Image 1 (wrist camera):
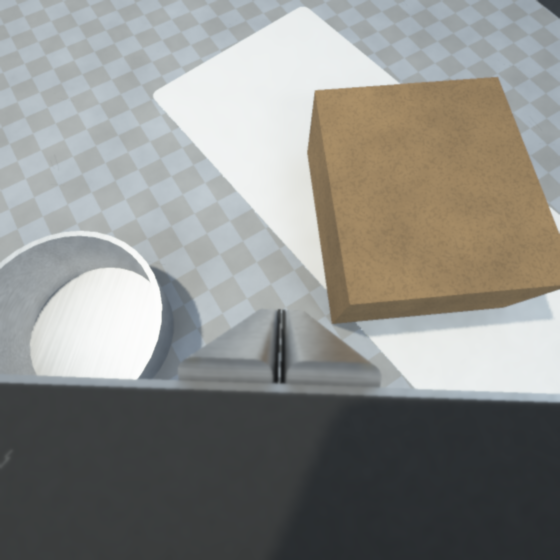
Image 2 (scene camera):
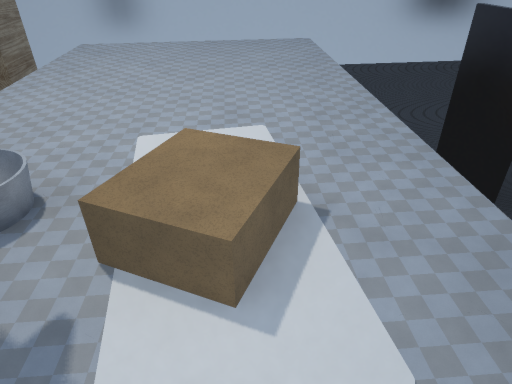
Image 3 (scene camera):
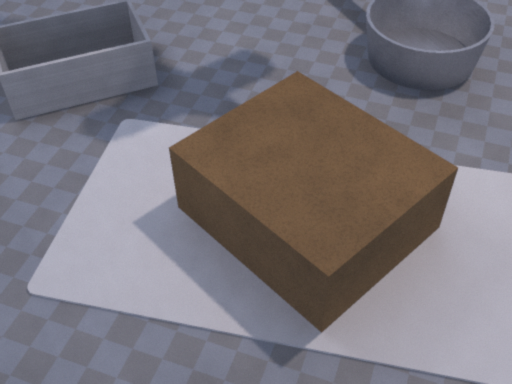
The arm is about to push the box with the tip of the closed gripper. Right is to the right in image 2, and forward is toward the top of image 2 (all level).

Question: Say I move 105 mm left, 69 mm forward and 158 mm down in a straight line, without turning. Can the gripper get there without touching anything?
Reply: No.
